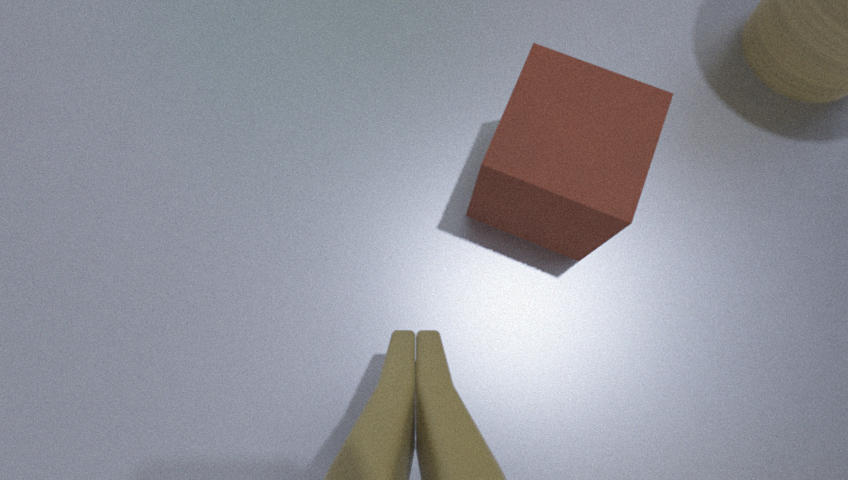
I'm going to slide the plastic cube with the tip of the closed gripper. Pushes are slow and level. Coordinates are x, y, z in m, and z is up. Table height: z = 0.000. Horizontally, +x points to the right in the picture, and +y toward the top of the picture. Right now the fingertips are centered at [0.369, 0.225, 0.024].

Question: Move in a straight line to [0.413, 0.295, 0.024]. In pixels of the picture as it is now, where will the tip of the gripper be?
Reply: [548, 148]

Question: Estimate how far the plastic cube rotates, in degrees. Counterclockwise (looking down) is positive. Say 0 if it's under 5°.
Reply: -22

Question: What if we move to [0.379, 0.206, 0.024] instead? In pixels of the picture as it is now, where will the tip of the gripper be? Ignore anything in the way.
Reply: [450, 434]

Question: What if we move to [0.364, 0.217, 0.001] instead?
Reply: [400, 391]

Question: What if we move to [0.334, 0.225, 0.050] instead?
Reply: [270, 359]
